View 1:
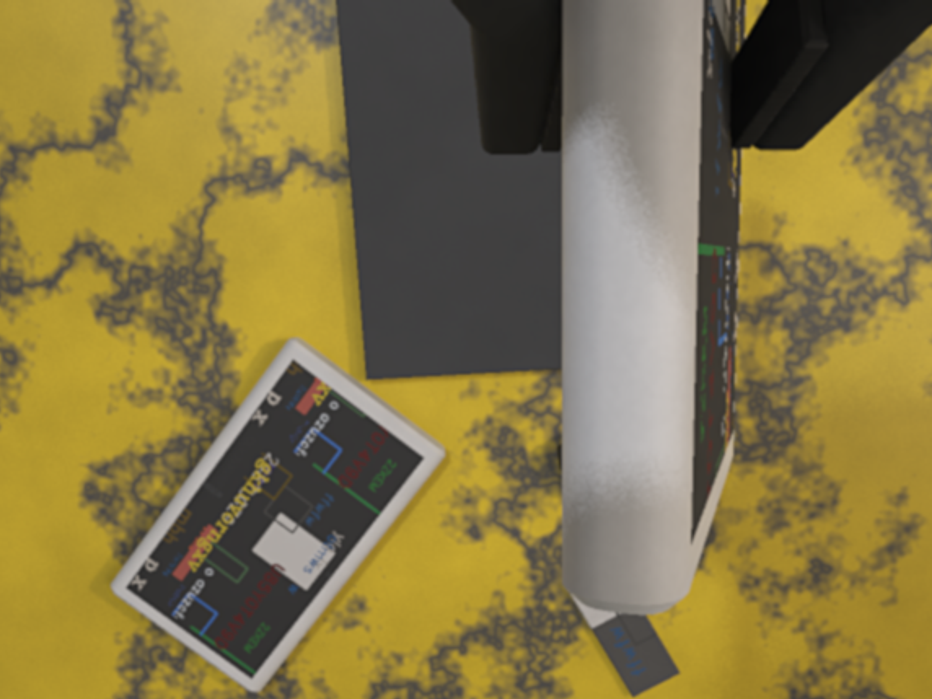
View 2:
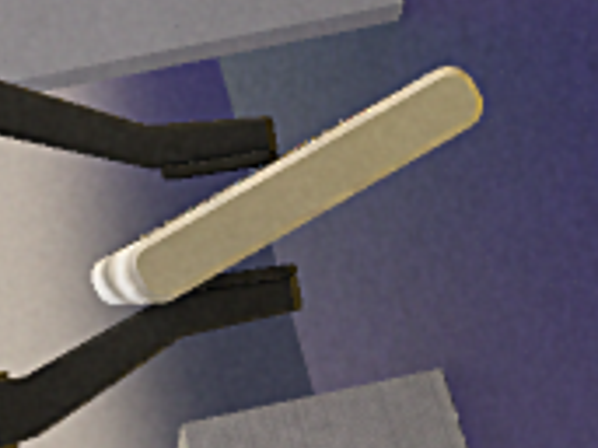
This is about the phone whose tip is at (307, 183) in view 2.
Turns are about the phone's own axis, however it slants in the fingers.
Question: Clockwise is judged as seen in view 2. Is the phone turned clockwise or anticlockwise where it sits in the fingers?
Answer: Anticlockwise
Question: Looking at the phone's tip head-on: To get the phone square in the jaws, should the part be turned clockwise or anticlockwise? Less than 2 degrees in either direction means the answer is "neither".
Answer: Clockwise
